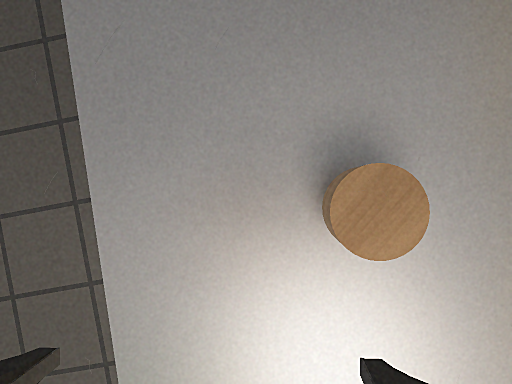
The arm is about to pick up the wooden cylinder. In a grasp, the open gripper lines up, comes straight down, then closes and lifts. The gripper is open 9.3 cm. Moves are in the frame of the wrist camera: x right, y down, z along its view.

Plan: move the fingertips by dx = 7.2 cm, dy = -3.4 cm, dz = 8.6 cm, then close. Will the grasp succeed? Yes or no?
Yes

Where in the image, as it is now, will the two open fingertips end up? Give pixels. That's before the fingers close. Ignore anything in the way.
[274, 226] and [456, 228]

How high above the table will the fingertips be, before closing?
1.4 cm

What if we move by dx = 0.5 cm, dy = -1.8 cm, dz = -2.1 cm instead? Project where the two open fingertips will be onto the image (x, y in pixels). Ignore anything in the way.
[39, 321] and [399, 331]

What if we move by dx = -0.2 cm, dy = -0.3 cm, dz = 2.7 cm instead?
[89, 318] and [336, 325]

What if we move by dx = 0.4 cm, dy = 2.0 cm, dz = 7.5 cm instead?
[140, 334] and [327, 340]

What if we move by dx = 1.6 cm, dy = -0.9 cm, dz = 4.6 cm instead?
[148, 292] and [368, 297]
